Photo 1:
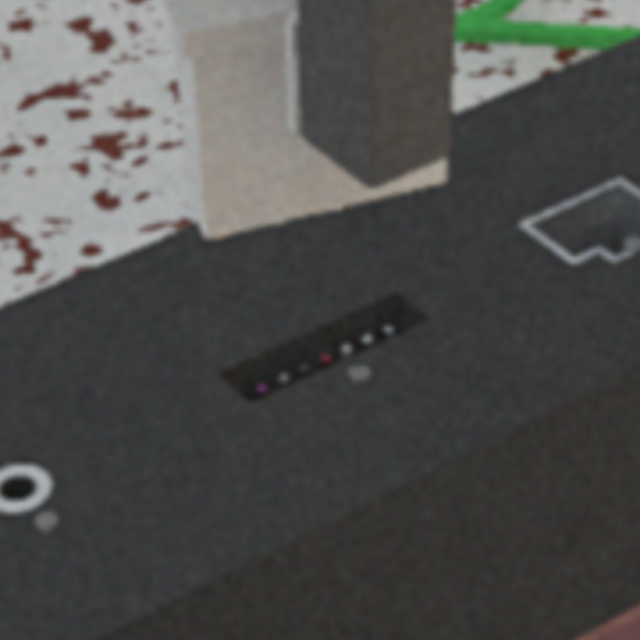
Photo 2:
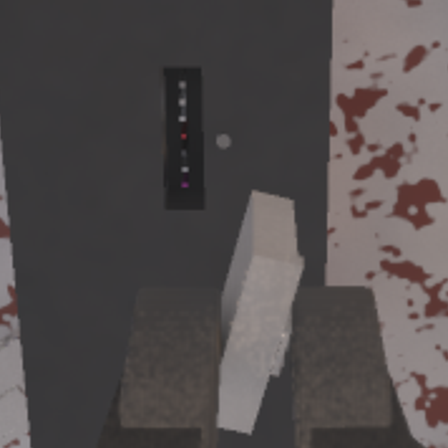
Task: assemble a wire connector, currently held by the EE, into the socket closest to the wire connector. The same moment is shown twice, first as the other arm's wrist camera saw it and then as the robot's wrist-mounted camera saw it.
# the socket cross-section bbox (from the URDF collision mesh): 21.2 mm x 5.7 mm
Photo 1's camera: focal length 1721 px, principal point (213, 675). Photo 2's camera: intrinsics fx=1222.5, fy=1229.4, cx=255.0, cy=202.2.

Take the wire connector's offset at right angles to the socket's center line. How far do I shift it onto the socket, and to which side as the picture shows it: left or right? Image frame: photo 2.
9.9 mm to the left
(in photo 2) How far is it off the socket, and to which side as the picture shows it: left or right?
9.9 mm to the right
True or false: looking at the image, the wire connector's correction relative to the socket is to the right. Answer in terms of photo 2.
False
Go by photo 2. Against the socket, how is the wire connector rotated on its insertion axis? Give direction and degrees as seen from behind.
Clockwise 15°
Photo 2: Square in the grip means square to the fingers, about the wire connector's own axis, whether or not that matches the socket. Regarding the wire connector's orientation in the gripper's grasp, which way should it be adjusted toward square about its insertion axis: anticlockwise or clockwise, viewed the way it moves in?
Anticlockwise
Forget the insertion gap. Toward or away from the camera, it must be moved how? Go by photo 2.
Toward the camera
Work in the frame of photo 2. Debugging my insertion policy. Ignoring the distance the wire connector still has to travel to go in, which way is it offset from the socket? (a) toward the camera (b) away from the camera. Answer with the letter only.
b
